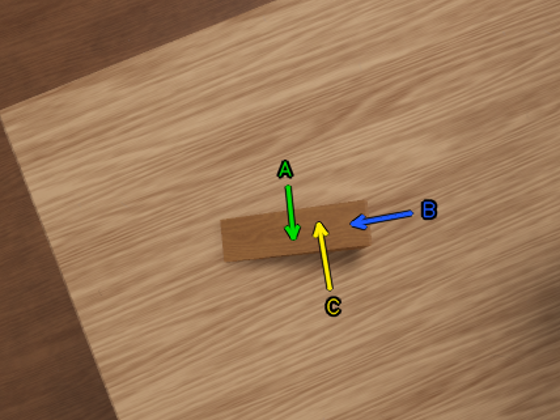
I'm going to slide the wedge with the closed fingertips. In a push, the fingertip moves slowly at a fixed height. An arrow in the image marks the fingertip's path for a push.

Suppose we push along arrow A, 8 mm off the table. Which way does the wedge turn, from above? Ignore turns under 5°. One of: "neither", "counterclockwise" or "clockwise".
counterclockwise
